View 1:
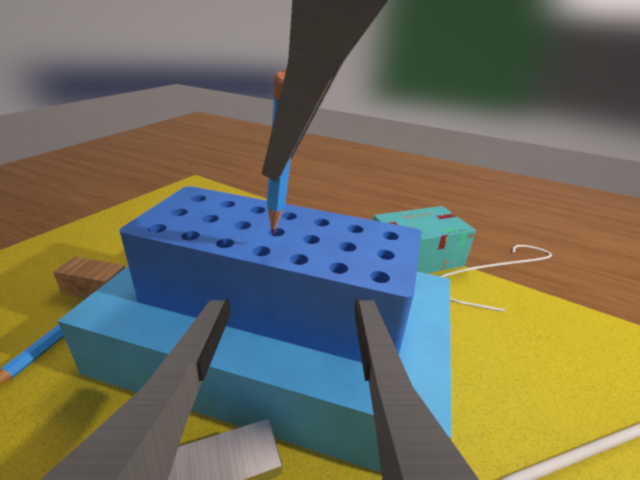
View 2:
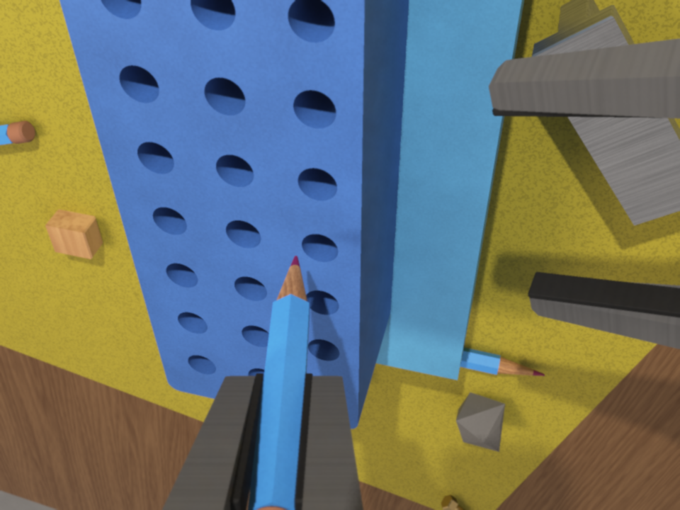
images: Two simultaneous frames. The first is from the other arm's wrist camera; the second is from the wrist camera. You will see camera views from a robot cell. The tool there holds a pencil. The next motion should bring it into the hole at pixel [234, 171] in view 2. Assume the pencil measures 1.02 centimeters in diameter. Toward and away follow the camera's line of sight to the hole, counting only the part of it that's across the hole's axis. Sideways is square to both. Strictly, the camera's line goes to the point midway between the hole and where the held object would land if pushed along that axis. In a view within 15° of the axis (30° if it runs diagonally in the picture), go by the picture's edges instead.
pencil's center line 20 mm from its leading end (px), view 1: [275, 209]
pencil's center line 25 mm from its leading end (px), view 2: [290, 314]
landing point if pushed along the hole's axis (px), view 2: [307, 231]
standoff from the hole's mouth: 10.8 mm
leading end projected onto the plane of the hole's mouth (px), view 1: [272, 250]
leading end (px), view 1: [272, 234]

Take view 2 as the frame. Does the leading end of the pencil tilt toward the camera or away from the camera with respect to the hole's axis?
away
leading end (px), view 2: [296, 257]

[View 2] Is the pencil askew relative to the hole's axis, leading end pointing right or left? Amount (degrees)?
9.2° left

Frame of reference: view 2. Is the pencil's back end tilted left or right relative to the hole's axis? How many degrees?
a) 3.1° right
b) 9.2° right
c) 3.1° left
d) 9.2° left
b
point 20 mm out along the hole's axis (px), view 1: [312, 210]
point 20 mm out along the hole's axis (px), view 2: [206, 218]

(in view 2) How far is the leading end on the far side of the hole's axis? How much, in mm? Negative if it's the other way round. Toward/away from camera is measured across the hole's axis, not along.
7.8
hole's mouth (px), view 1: [311, 239]

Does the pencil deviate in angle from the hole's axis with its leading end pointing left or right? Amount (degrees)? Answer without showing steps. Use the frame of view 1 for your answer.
5.0° left

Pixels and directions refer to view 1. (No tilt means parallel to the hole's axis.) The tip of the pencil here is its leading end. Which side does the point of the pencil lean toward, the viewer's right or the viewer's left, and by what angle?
The viewer's left, 5.0°
